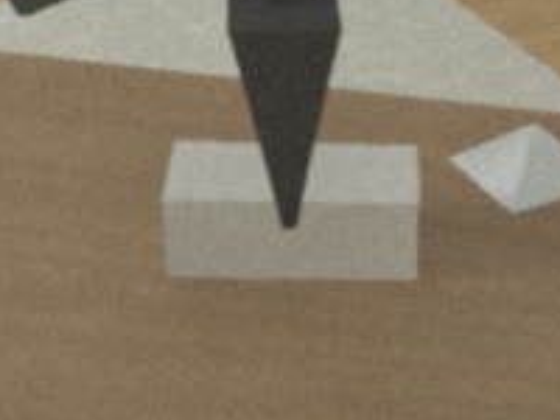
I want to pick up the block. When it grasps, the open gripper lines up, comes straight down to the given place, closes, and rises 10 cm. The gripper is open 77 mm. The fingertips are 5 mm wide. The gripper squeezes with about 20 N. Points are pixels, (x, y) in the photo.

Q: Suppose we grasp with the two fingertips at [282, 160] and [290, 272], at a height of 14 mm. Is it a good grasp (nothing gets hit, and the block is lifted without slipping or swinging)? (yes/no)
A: yes
